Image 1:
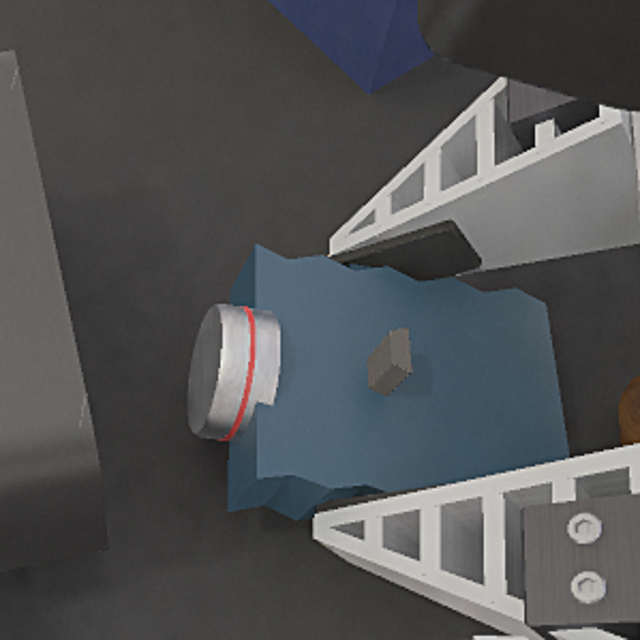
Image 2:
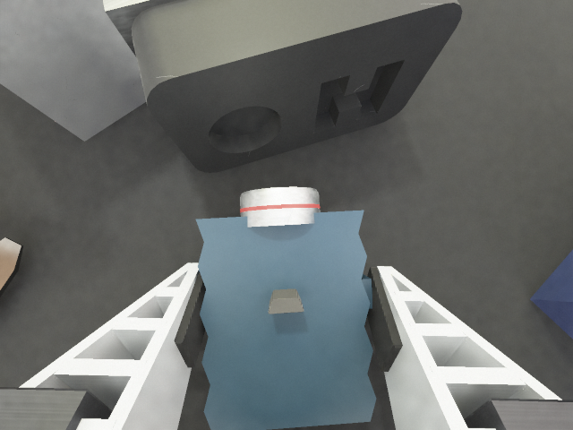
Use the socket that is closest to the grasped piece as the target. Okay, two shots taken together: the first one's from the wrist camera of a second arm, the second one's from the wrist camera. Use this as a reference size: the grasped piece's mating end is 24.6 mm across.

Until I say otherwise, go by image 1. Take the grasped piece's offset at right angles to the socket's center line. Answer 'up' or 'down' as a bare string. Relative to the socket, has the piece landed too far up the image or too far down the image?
up

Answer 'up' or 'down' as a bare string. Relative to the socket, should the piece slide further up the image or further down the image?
down

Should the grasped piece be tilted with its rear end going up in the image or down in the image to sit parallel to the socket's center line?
up

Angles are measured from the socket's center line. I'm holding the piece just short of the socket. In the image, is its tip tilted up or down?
Up

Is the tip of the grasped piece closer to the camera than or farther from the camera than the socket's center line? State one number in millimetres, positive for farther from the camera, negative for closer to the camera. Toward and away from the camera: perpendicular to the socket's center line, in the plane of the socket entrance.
+3

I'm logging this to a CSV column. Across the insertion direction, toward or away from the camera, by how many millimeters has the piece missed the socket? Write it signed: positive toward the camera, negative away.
-3

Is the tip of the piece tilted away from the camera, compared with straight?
No

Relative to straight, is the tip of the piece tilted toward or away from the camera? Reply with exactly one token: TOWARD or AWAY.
TOWARD
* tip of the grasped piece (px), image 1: (203, 369)
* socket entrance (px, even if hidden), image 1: (83, 411)
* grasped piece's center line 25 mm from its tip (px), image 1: (333, 389)
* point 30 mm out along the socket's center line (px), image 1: (246, 380)
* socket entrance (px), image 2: (246, 132)
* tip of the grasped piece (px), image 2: (279, 192)
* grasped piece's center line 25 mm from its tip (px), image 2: (283, 272)
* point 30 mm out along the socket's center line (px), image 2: (273, 216)
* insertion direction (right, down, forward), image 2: [-0.31, -0.92, 0.24]
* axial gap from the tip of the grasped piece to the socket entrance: 23 mm
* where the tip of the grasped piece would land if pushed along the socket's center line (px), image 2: (258, 130)
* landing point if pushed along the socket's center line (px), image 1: (79, 393)

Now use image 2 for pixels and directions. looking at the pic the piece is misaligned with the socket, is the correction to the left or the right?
to the left

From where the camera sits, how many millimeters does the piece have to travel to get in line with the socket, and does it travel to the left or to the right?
4 mm, to the left
